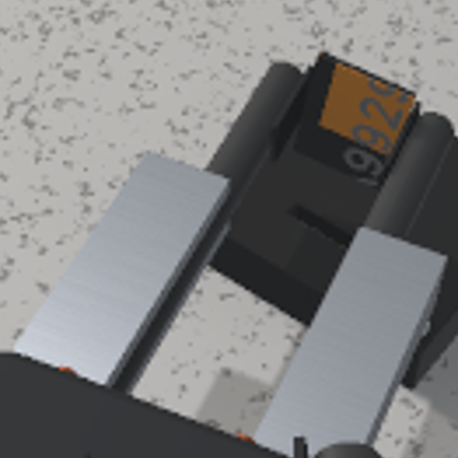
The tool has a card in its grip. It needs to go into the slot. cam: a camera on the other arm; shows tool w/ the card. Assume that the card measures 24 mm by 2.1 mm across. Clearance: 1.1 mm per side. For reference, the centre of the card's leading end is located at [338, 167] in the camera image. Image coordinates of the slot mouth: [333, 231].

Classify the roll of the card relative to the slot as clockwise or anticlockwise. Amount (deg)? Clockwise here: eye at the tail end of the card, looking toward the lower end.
13.3 degrees anticlockwise

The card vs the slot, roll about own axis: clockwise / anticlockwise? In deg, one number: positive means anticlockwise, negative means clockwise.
13.3

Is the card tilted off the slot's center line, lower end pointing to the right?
no

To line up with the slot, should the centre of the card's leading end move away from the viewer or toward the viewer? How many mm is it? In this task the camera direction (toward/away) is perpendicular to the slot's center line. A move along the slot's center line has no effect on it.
0.2 mm away

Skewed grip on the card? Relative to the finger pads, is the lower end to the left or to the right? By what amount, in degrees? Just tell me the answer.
7.3 degrees left

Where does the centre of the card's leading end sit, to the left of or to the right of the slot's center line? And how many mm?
0.9 mm left
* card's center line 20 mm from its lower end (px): [355, 111]
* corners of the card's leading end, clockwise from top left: [295, 145], [383, 185], [380, 190], [292, 150]
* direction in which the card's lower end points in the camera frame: [-0.21, 0.50, 0.84]
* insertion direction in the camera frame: [-0.09, 0.54, 0.84]
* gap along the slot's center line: 23.7 mm
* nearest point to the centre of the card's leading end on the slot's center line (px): [342, 167]
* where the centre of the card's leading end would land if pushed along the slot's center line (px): [330, 231]
